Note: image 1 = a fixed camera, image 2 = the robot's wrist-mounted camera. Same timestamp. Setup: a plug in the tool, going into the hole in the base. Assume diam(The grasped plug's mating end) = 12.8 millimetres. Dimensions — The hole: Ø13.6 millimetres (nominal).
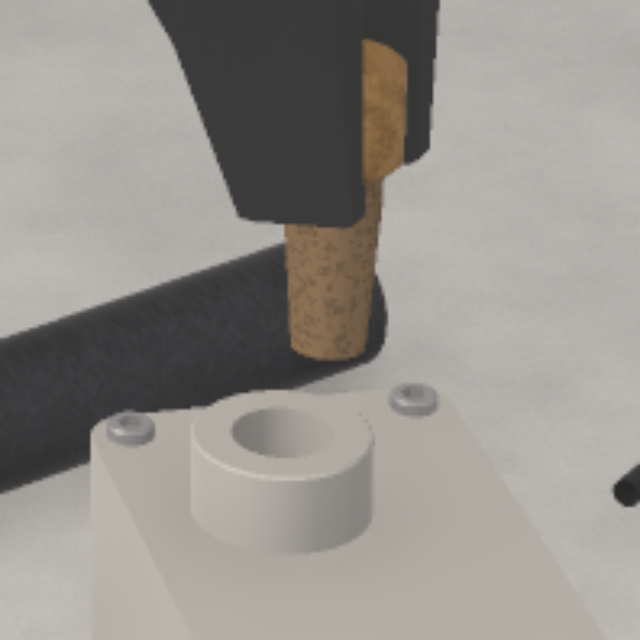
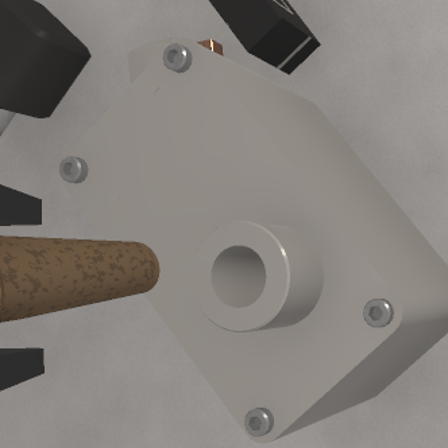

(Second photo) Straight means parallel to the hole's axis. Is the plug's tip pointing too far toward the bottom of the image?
No

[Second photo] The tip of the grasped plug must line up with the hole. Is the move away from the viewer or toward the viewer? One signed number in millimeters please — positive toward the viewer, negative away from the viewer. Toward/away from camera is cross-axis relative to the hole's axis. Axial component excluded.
+7.2

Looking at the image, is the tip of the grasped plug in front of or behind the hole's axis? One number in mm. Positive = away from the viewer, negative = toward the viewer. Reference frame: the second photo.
+7.2

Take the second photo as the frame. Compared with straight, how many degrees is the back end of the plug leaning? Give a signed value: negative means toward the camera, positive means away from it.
-2°

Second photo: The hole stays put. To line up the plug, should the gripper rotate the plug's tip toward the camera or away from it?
Rotate the tip 2° toward the camera.

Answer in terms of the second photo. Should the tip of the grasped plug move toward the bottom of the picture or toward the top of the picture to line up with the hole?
down

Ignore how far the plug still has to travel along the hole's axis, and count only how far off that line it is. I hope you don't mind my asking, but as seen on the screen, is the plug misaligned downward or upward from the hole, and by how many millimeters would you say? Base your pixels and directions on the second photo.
Upward, 1.6 mm
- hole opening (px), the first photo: (282, 432)
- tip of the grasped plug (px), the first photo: (327, 345)
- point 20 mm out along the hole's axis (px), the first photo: (283, 299)
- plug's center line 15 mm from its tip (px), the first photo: (331, 239)
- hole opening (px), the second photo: (238, 276)
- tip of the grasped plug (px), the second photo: (136, 267)
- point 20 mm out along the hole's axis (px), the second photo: (147, 276)
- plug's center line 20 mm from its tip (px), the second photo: (5, 278)
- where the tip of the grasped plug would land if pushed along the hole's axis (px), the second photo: (209, 268)
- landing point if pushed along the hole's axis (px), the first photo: (326, 450)
